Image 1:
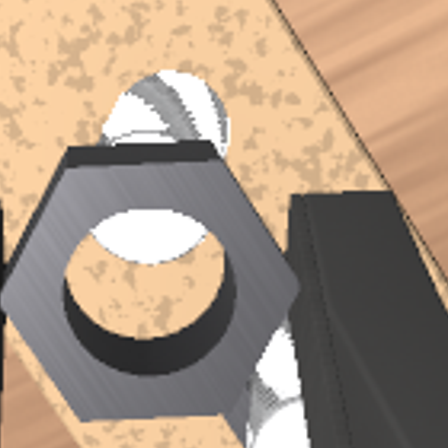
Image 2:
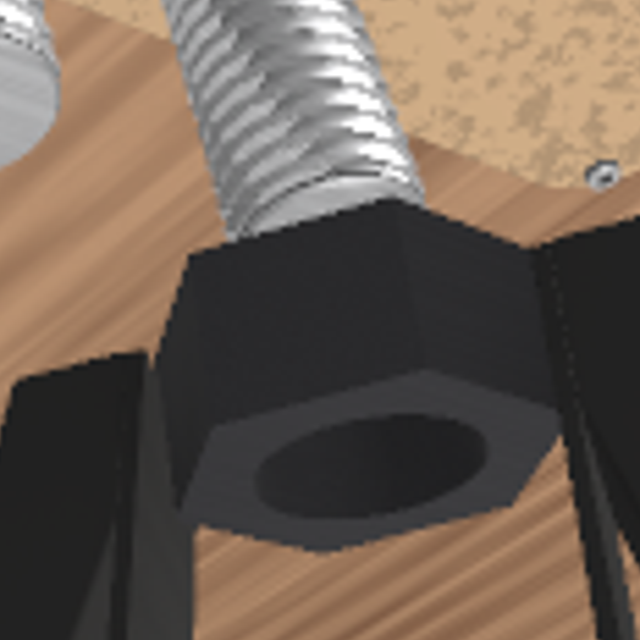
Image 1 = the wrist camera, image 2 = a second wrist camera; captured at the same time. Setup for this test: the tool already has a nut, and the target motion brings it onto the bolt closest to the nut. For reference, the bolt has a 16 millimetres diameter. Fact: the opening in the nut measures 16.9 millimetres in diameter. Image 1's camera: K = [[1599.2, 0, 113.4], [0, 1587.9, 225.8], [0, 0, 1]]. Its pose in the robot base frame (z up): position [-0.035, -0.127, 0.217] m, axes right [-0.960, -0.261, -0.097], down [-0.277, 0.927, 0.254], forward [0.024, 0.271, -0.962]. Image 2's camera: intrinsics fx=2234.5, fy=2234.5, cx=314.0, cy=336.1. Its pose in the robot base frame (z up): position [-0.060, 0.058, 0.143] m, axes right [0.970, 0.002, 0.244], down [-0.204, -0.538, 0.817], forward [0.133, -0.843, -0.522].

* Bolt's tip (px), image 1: (147, 198)
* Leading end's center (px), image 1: (144, 261)
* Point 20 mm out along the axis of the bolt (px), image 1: (131, 247)
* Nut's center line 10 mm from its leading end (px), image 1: (148, 284)
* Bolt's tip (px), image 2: (334, 242)
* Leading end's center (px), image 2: (341, 302)
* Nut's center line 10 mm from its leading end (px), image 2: (363, 423)
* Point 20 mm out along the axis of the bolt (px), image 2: (402, 463)
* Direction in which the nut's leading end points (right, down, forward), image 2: [-0.15, -0.87, 0.47]
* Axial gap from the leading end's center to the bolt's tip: 8.3 mm
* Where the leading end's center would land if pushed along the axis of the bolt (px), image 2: (314, 212)
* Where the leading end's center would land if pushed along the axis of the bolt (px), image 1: (150, 240)

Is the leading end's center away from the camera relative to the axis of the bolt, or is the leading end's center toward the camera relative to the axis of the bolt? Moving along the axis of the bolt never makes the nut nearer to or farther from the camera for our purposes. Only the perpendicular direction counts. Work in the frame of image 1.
Away

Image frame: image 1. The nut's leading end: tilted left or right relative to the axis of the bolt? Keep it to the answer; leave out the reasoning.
Left

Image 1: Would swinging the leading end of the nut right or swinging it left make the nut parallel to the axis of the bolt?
Right

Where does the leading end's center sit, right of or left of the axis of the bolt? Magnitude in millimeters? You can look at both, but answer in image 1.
1.7 mm right

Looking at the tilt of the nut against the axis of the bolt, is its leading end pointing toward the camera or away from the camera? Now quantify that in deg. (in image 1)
4 deg away

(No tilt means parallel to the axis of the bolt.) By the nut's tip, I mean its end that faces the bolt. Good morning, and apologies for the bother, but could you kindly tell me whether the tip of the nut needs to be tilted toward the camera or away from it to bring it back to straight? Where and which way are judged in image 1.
Toward
